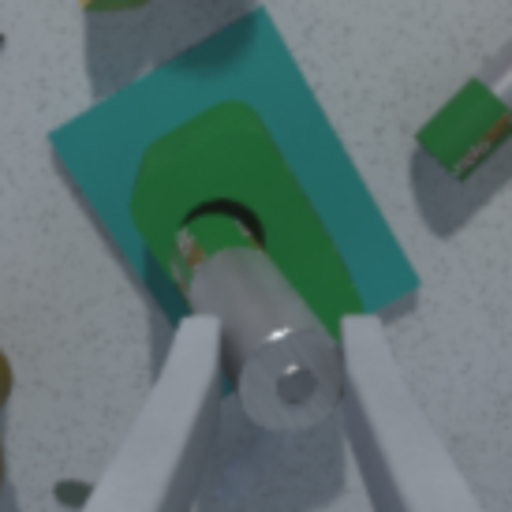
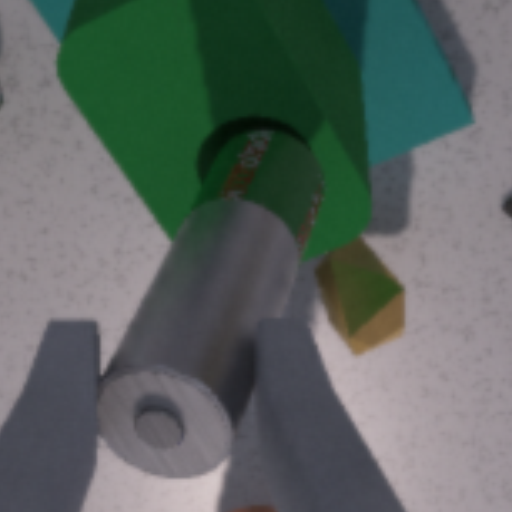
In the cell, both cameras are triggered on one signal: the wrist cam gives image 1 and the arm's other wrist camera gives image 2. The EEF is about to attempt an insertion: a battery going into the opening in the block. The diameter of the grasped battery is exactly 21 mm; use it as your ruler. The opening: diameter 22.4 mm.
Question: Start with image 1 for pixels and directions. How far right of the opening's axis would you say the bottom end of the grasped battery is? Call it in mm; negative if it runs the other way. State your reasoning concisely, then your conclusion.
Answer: Leading end at [211, 254], opening at [221, 241]
Gap along the axis ≈ 6.3 mm
Pushed straight in, it lands at [211, 247]
Its miss has a component of 10.8 px left
Scale that way ≈ 3.97 px/mm
Offset = 10.8 / 3.97 = 2.7 mm
Final answer: -2.7
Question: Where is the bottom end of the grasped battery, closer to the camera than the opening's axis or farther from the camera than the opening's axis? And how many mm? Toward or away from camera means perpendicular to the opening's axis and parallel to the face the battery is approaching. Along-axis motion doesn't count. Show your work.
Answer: Image 1: leading end at [211, 254], opening at [221, 241]
Image 2: leading end at [269, 180], opening at [255, 166]
Let g be the gap along the axis, d the offset away from image 1's camera, and s the offset to the right in image 1
s ≈ -2.7 mm
In image 1 it looks 2.9 mm out along the axis: 0.27 g + 0.96 d + 0.02 s = 2.9
In image 2 it looks 2.3 mm out along the axis: 0.56 g - 0.83 d + 0.04 s = 2.3
Solving: g = 6.3 mm, d = 1.3 mm
Final answer: Farther, 1.3 mm
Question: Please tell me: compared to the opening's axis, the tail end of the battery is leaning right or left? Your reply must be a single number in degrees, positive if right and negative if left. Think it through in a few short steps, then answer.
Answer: Leading end at [211, 254]
50 mm back along its center line: [265, 337]
If it were straight, that would be at [215, 326]
The difference has a component of 49.7 px right
At about 5.02 px/mm, that's 49.7 / 5.02 = 9.9 mm
Its tail end leans asin(9.9 / 50) = 11° that way, so its leading end points left
Final answer: 11
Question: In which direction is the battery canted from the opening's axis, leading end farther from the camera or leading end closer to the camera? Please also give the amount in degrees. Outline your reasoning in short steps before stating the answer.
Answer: Leading end at [211, 254]
50 mm back along its center line: [265, 337]
If it were straight, that would be at [215, 326]
The difference has a component of 16.8 px farther from the camera
At about 4.7 px/mm, that's 16.8 / 4.7 = 3.6 mm
Its tail end leans asin(3.6 / 50) = 4° that way, so its leading end points closer to the camera
Final answer: Closer, 4°
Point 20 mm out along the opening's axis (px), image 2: [252, 230]
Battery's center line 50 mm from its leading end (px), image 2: [198, 341]
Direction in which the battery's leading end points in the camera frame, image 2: [0.28, -0.51, 0.81]
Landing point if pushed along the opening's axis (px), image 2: [270, 161]
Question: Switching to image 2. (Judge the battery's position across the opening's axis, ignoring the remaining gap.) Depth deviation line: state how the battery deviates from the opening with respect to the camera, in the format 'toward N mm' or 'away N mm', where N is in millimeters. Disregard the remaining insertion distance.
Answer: toward 1.4 mm
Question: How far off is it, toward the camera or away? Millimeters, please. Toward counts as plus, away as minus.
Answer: +1.4 mm
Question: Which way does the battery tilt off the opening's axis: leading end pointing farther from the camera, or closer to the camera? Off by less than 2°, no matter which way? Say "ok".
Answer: Farther
